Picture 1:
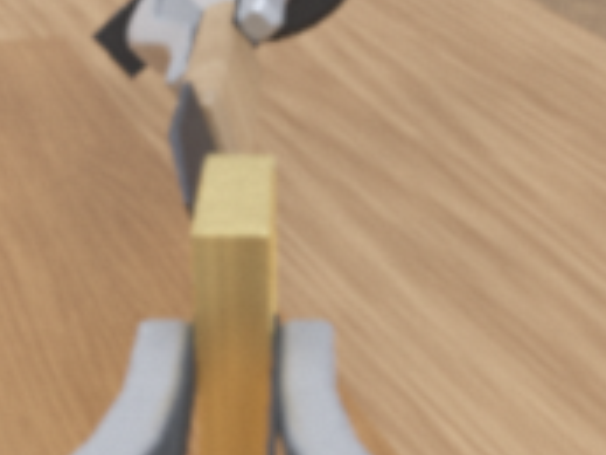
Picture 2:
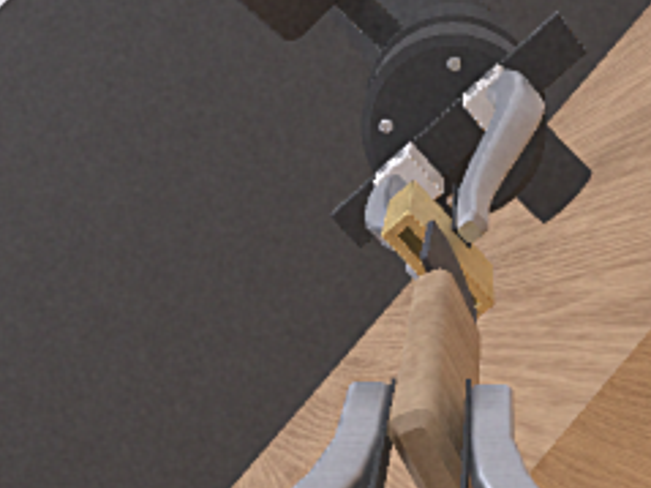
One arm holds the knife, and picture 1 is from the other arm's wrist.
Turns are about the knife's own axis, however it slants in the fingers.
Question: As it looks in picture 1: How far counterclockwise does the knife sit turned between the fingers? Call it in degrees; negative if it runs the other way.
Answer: -24

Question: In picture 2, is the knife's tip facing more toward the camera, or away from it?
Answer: away
